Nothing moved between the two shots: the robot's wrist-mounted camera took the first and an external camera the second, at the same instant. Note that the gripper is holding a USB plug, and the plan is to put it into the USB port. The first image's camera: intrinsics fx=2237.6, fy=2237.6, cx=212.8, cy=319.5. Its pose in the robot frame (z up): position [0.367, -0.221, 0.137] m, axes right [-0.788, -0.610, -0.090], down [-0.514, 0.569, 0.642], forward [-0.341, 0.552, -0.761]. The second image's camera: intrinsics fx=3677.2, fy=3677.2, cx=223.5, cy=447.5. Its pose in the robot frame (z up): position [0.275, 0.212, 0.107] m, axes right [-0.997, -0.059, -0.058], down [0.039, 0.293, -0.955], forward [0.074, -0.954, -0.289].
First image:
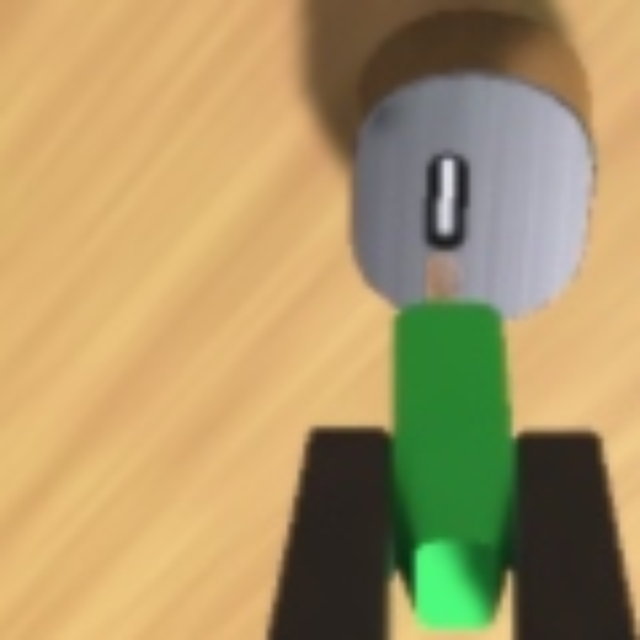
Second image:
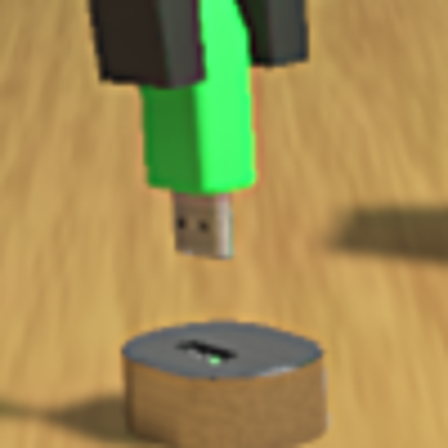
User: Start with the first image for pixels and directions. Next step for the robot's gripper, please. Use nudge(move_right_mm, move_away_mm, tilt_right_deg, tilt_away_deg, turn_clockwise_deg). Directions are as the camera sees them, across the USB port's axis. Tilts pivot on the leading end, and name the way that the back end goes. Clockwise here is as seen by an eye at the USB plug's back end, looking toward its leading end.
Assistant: nudge(0.0, -0.7, -2, 3, 2)
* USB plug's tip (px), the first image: (444,300)
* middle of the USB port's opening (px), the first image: (446,203)
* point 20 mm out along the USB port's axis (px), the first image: (443,389)
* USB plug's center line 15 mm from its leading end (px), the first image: (450,442)
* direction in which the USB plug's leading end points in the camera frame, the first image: [0.06, -0.60, 0.79]
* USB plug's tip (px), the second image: (204,255)
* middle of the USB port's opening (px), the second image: (206,350)
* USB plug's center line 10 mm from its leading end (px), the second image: (198,156)
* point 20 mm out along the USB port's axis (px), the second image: (194,158)
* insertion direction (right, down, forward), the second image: [0.06, 0.96, 0.29]
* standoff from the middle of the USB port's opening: 10.1 mm
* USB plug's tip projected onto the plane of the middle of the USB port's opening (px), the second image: (210,351)
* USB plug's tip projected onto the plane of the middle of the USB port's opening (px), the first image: (446,210)
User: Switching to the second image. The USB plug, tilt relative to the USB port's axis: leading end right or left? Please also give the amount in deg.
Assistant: 0.0°
